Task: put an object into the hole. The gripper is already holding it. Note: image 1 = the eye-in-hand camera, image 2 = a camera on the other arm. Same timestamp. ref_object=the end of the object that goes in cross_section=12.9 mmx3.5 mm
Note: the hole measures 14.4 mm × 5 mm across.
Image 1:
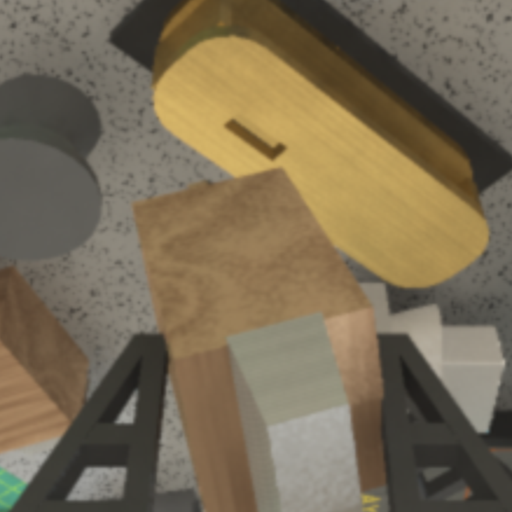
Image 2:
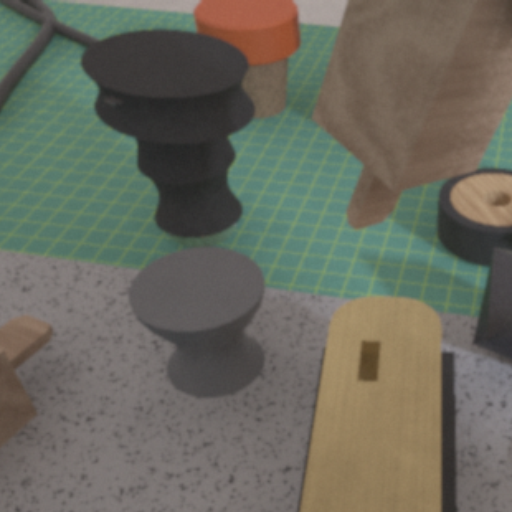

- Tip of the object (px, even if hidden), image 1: (198, 205)
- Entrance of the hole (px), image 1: (255, 137)
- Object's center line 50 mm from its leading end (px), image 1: (263, 360)
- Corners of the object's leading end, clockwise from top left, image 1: (188, 184), (201, 181), (209, 226), (196, 229)
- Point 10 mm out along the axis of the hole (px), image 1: (256, 167)
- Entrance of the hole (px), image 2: (369, 360)
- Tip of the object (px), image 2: (365, 223)
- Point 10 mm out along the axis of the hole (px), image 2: (368, 330)
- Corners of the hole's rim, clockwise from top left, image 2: (361, 340), (381, 341), (377, 381), (357, 380)
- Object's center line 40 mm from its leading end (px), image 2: (432, 58)
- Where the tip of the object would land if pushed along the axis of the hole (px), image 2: (368, 323)
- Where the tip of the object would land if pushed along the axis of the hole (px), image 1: (204, 105)
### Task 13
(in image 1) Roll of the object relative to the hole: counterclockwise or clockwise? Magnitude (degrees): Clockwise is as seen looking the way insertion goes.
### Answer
Clockwise, 41°
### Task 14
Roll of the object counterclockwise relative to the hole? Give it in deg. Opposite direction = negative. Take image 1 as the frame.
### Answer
-41
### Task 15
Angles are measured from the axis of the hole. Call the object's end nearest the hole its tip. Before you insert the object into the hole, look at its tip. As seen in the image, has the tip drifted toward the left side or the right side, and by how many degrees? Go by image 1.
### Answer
The left side, 12 degrees
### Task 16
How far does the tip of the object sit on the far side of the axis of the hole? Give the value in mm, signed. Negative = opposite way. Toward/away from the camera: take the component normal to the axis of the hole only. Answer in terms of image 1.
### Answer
-8.1
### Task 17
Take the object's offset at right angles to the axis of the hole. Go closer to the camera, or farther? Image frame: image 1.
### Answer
Farther.
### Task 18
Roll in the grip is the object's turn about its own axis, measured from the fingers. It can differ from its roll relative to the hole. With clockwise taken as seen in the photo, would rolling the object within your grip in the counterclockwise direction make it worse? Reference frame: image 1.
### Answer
Yes
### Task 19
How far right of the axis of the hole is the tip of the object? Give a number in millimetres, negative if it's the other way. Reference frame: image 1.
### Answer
-11.0
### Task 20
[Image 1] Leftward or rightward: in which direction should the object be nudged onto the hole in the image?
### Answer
Rightward
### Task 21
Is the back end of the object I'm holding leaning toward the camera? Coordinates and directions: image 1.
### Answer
Yes.
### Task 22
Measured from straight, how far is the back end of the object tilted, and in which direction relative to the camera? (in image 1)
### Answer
16°, toward the camera
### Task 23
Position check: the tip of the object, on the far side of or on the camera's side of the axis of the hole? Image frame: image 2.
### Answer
Far side
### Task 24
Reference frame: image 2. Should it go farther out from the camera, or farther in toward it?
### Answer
Farther in toward the camera, 13.7 mm.
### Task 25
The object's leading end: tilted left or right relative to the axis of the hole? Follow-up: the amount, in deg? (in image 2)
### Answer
Left, 20°
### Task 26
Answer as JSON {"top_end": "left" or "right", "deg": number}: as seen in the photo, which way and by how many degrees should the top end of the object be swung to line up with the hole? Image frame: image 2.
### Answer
{"top_end": "left", "deg": 20}
